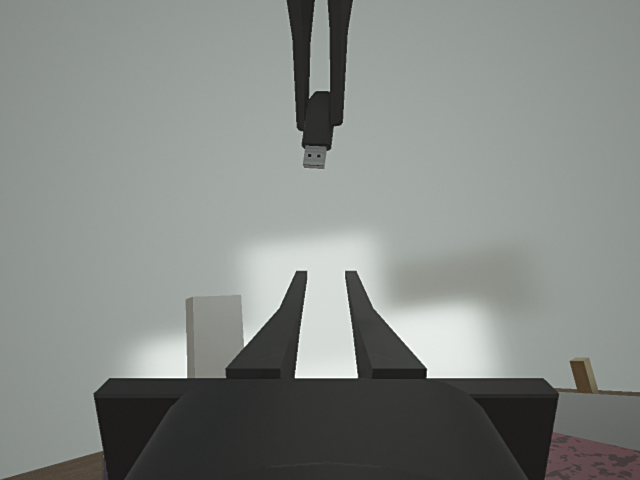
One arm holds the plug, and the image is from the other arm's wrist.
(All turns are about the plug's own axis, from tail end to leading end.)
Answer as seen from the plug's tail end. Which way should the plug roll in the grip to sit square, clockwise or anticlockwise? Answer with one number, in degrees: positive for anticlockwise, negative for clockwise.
-19
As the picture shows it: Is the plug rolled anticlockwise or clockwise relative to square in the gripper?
clockwise
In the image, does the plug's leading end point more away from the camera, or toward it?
toward
